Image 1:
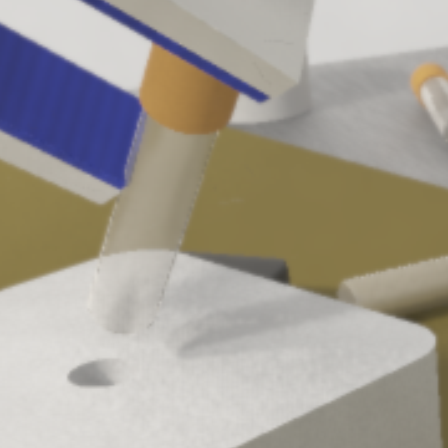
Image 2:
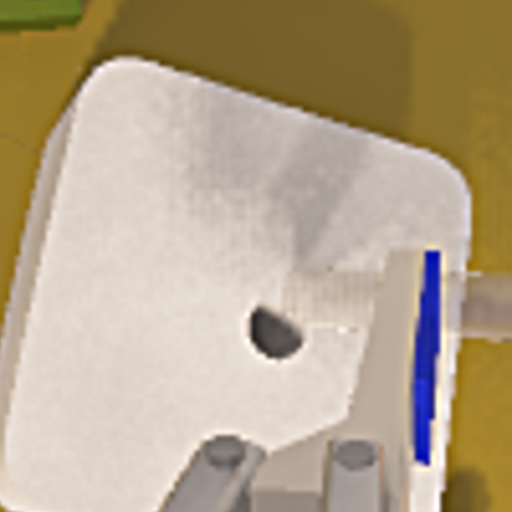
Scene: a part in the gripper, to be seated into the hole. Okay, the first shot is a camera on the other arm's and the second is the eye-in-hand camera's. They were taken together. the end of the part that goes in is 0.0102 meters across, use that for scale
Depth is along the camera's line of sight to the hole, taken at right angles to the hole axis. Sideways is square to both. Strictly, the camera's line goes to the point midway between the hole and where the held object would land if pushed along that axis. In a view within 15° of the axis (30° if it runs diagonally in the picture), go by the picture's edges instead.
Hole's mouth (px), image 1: x=105, y=372
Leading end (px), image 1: x=121, y=310
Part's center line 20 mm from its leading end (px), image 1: x=148, y=223
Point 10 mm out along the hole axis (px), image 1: x=96, y=311
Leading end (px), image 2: x=298, y=295
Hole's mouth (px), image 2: x=277, y=329
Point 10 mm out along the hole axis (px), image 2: x=298, y=319
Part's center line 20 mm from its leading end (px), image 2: x=399, y=301
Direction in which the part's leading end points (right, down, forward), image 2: [-0.90, 0.03, 0.44]
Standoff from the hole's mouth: 8.6 mm
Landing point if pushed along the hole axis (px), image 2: x=279, y=304
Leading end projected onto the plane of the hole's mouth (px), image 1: x=128, y=362

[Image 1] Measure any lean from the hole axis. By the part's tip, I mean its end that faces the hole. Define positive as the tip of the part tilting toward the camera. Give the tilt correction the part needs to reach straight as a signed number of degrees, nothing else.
31

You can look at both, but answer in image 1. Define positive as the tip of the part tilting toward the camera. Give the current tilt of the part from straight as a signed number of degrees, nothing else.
-31

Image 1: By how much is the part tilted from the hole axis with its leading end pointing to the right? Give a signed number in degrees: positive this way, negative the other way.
-15

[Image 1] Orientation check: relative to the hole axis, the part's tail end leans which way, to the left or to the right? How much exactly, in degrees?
15° right

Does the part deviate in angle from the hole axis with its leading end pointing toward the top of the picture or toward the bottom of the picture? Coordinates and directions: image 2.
Up

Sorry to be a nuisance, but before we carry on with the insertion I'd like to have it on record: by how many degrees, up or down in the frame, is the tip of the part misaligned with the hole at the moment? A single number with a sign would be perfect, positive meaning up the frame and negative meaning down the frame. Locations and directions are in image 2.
+23°

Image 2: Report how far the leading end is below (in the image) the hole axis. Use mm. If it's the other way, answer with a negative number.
-3.7

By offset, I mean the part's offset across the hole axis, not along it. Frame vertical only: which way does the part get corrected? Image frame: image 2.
Toward the bottom
